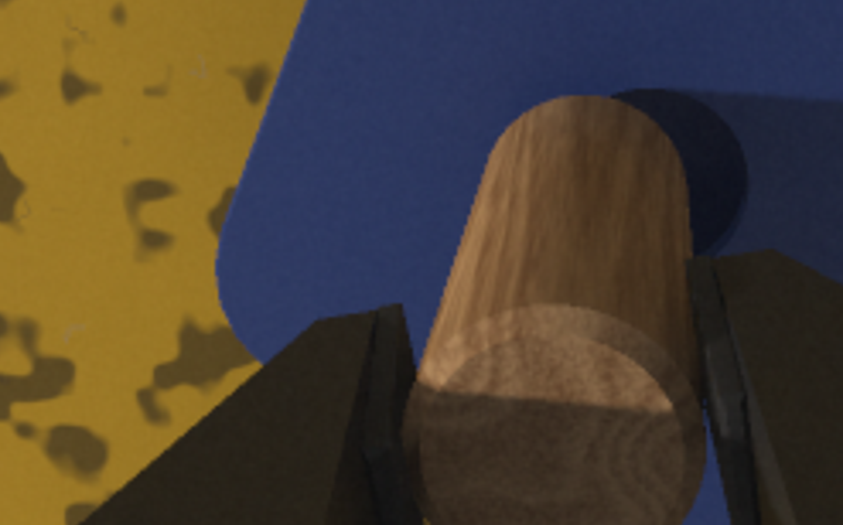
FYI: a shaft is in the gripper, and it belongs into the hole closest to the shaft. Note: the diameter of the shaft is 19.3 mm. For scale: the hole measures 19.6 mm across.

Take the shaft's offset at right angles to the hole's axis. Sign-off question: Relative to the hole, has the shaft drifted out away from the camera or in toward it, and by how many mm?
In toward the camera, 0.9 mm

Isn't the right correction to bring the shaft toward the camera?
No

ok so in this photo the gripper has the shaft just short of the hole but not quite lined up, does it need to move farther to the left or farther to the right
farther to the right

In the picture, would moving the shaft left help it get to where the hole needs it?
No

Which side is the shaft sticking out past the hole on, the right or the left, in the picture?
left

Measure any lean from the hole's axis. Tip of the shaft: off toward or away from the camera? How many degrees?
Away, 2°
